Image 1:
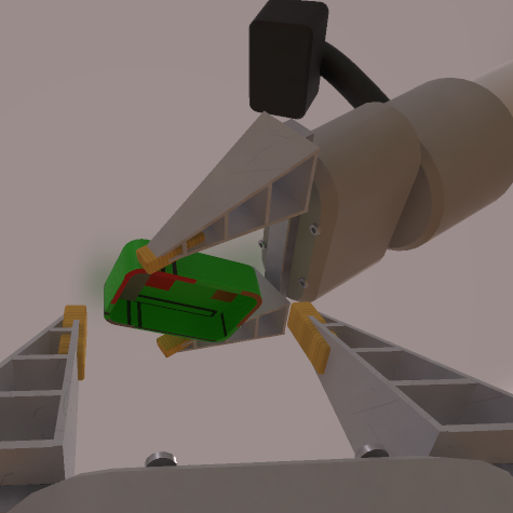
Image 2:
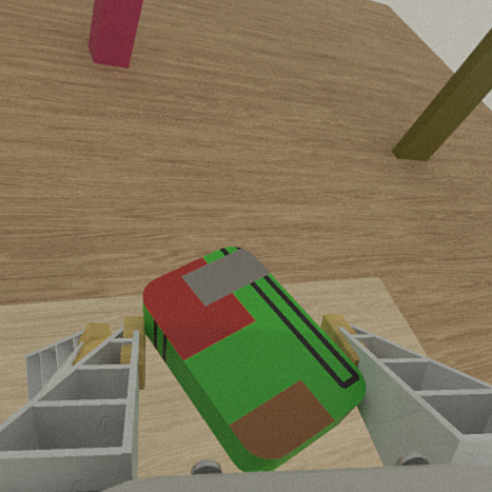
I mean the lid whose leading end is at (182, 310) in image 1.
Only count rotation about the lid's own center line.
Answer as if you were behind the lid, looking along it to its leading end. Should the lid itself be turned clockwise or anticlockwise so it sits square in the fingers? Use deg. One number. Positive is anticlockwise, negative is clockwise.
-30
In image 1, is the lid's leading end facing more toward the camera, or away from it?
Toward
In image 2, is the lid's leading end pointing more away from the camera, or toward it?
Away
